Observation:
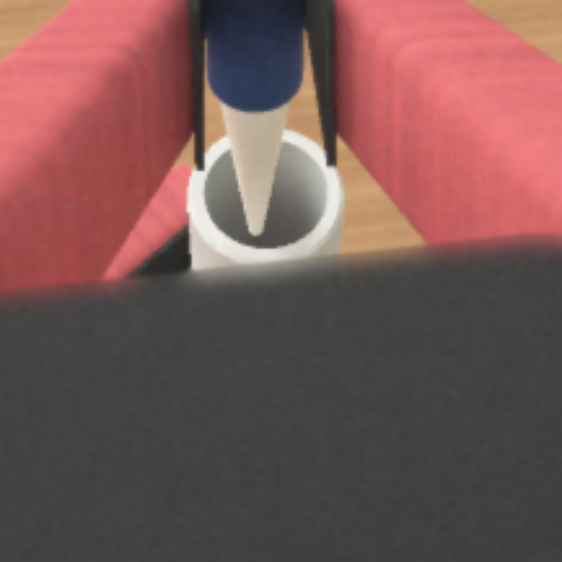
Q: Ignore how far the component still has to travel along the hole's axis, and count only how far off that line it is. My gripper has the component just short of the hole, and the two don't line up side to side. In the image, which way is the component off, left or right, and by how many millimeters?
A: Left, 1 mm

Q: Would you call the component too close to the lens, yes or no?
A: Yes

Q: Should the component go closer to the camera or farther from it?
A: Farther
